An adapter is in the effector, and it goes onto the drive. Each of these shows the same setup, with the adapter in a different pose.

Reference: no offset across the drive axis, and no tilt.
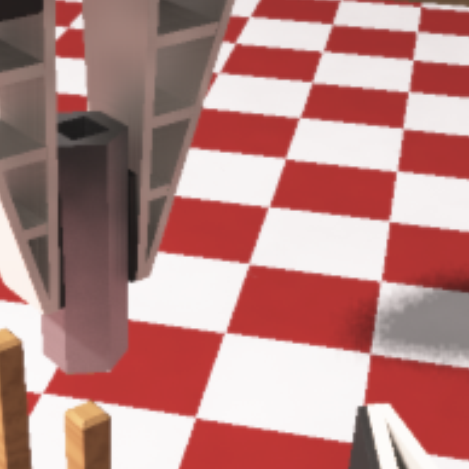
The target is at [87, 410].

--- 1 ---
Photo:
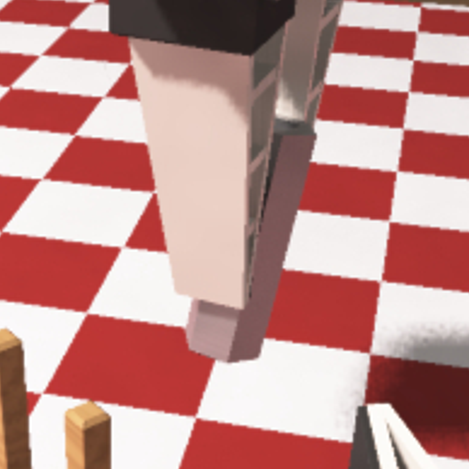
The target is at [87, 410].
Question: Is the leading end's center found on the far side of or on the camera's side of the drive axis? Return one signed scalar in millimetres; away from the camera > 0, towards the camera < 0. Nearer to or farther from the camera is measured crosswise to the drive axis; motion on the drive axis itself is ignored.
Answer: 7
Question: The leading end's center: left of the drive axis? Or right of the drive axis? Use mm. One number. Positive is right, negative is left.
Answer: 24
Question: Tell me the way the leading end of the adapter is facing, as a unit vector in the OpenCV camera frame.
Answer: [-0.18, 0.84, 0.51]
